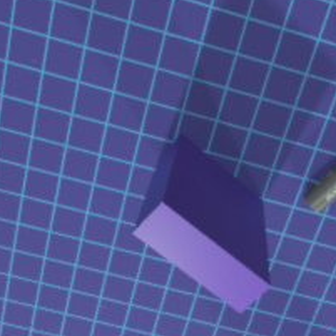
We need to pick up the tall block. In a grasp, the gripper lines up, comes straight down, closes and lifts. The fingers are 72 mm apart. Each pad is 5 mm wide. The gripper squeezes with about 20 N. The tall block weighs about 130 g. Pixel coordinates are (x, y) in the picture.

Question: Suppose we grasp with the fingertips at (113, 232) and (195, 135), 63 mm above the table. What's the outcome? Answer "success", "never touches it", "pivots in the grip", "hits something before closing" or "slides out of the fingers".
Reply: success
